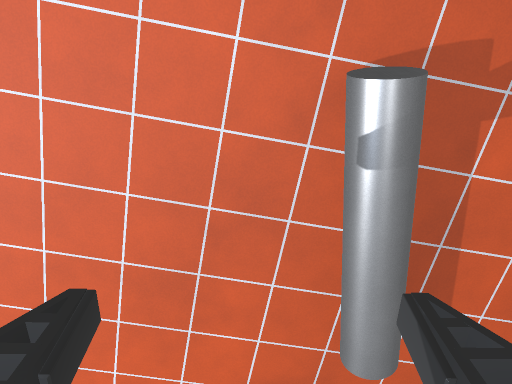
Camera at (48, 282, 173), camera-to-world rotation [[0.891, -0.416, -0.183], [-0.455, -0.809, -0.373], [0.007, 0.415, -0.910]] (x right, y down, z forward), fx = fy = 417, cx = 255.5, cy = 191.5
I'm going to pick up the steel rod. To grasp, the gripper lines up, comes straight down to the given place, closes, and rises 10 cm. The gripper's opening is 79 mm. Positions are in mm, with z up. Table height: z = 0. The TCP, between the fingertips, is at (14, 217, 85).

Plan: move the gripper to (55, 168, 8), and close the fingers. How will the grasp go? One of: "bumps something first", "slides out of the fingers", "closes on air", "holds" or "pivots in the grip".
holds

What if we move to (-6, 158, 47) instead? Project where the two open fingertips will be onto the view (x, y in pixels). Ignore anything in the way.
(176, 363) and (369, 365)

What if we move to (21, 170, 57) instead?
(219, 338) and (436, 340)

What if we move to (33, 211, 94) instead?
(167, 318) and (493, 322)

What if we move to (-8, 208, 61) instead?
(87, 299) and (323, 302)
